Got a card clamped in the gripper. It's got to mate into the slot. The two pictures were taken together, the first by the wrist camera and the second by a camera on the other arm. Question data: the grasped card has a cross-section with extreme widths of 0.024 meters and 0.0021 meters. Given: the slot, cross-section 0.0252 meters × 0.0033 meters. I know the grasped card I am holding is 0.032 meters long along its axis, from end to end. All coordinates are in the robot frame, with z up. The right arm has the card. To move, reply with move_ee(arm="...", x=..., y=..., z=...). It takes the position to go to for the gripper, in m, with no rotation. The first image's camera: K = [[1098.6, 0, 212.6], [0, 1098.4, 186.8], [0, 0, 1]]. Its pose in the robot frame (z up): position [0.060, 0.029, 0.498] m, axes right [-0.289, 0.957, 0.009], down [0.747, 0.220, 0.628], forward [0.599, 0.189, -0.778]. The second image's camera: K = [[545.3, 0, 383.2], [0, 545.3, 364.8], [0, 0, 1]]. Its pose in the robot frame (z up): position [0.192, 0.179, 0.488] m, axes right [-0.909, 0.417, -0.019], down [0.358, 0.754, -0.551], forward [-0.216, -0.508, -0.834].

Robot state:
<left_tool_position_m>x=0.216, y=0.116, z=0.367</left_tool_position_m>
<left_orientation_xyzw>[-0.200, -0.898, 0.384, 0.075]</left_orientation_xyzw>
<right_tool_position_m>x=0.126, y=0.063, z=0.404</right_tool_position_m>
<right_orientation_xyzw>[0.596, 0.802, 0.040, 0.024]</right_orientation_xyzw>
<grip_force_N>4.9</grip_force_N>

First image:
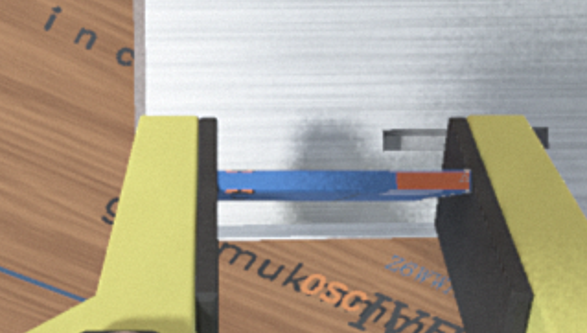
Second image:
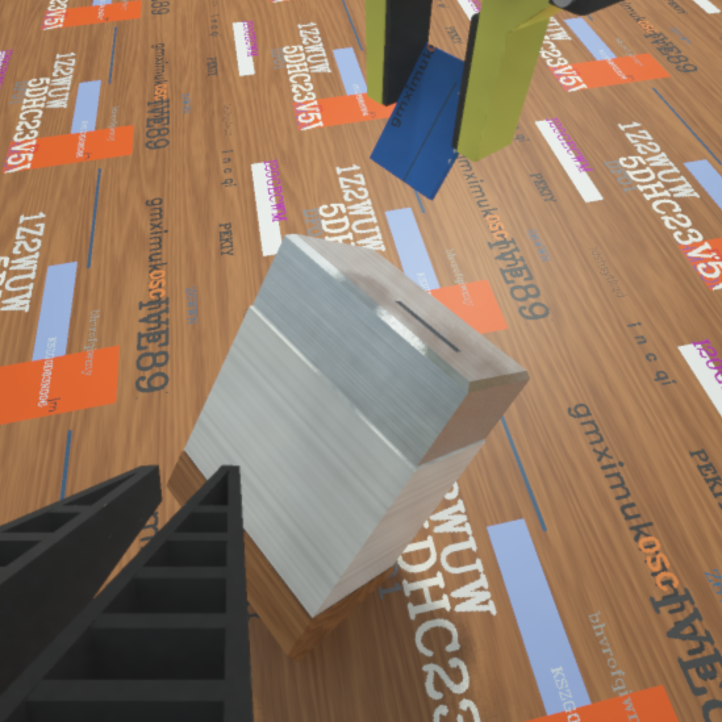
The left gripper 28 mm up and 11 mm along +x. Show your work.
Now at x=0.216, y=0.116, z=0.367
Move by x=0.011, y=0.000, z=0.028
x: 0.216 + 0.011 = 0.227
y: 0.116 + 0.000 = 0.116
z: 0.367 + 0.028 = 0.395
Final answer: move_ee(arm="left", x=0.227, y=0.116, z=0.395)
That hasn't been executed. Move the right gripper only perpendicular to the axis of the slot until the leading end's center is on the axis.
move_ee(arm="right", x=0.112, y=0.086, z=0.398)
